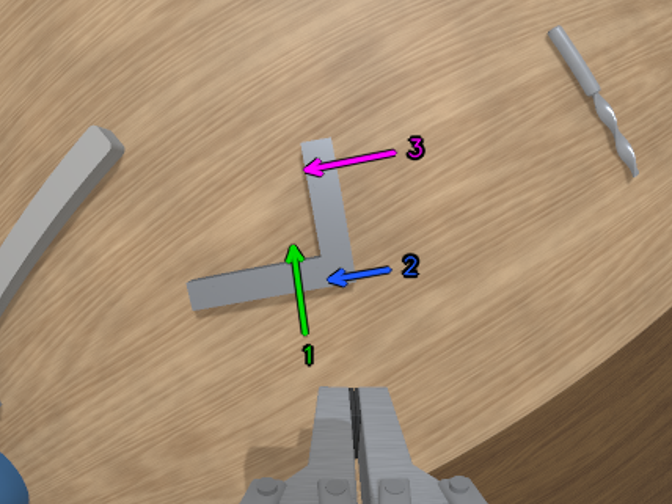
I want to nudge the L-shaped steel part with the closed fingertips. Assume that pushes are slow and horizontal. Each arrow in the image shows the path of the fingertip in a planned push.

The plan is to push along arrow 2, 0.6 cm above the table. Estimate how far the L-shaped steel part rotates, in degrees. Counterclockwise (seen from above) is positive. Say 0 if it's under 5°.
-18

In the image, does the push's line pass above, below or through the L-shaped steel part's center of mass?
Below it

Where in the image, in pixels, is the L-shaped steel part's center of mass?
(292, 247)

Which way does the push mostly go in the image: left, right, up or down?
left

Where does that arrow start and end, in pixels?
From (388, 269) to (330, 279)
